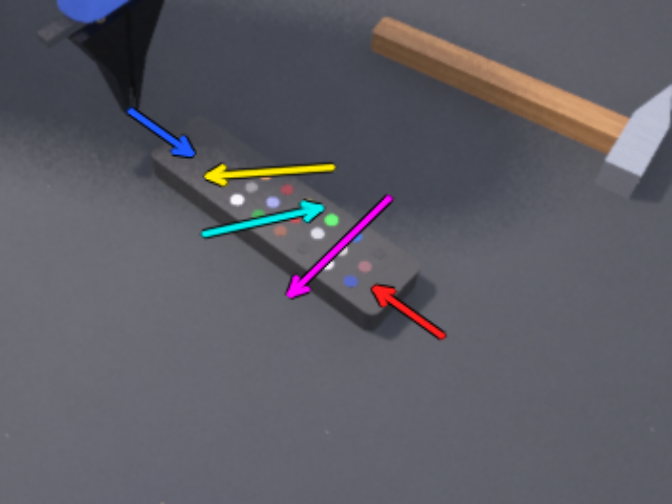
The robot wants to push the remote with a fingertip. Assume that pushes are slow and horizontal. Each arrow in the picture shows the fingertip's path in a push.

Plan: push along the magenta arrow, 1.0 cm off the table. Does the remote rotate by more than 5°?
Yes.
